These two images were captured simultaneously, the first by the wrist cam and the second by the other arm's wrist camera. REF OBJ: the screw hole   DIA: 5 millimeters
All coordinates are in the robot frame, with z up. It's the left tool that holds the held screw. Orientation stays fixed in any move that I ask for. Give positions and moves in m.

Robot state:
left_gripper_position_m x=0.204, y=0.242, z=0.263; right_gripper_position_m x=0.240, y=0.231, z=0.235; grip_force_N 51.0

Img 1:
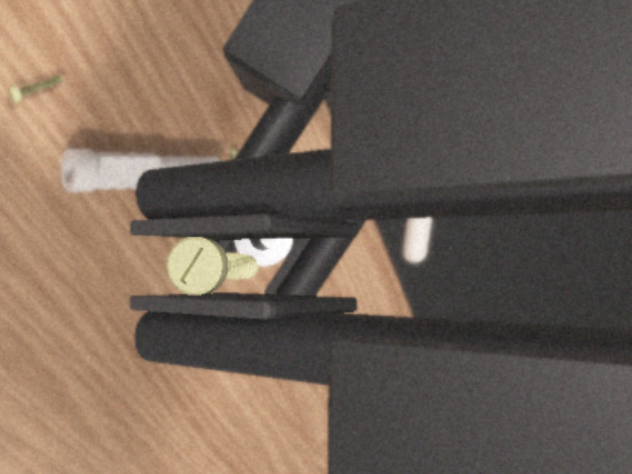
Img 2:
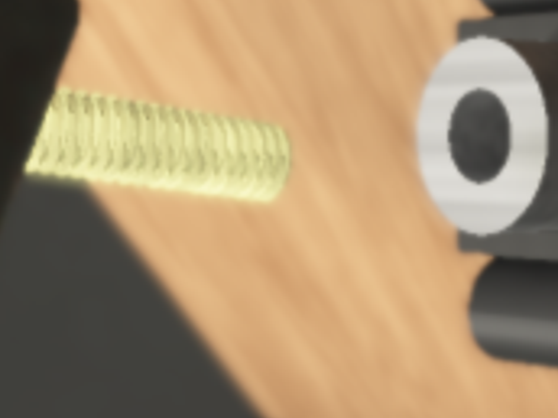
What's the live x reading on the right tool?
0.240 m
